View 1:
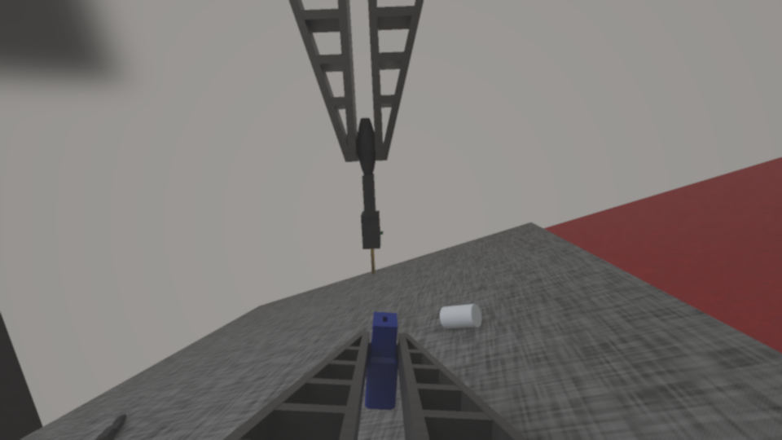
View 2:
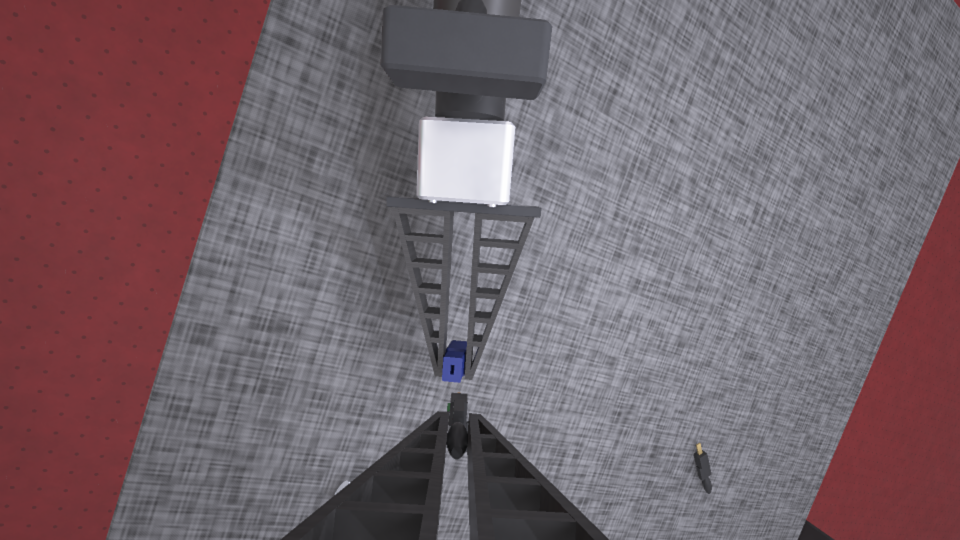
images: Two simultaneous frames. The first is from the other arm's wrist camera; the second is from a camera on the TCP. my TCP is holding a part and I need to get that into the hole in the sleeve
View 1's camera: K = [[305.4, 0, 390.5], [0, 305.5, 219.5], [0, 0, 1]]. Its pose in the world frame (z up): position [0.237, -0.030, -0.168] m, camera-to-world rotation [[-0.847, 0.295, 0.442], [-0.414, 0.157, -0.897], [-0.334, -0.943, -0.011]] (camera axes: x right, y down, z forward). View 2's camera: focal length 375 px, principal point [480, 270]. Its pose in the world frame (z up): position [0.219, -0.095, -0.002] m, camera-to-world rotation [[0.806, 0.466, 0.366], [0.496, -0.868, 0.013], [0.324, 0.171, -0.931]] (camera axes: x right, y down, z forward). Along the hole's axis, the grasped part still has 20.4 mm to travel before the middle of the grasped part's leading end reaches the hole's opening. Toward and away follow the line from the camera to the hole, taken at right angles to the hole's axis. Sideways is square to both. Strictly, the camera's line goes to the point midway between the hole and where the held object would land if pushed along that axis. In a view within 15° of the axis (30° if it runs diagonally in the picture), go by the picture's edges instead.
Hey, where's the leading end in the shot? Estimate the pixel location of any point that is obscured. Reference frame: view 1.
[373, 272]
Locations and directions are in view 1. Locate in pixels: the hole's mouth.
[385, 319]
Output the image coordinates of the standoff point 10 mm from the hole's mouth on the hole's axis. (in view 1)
[386, 299]
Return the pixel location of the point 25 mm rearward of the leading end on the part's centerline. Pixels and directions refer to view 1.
[370, 224]
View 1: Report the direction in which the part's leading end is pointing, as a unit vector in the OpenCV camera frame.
[0.04, 0.97, 0.22]
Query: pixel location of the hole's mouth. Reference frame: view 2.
[452, 369]
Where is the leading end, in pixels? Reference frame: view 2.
[458, 396]
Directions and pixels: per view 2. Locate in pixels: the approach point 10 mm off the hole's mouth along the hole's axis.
[449, 374]
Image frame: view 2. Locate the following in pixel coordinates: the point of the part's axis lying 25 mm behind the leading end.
[458, 410]
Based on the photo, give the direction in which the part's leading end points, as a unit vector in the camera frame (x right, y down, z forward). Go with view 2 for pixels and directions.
[-0.05, 0.06, 1.00]
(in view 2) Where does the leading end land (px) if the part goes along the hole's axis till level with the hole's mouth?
[462, 384]
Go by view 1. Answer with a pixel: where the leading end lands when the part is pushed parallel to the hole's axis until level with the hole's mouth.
[371, 310]
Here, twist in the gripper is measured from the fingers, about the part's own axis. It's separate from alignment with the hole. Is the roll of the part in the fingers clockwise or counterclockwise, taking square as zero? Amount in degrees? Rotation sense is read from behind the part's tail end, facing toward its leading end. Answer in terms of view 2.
Hard to tell from this view: probably between 8° clockwise and 21° counterclockwise. I'd look again from closer, or from another side.
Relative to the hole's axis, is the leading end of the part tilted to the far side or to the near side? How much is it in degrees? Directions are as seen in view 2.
7° to the far side
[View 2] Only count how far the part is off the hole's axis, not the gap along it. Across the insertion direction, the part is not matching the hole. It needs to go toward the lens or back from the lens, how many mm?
Toward the lens, 6 mm.
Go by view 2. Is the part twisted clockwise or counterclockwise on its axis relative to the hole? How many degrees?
Unclear from this view: probably between 5° clockwise and 24° counterclockwise. I'd look again from closer, or from another side.
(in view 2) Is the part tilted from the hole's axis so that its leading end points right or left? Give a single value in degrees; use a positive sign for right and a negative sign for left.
-4
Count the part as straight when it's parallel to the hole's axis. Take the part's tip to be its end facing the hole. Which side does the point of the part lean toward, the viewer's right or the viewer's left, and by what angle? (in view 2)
The viewer's left, 4°
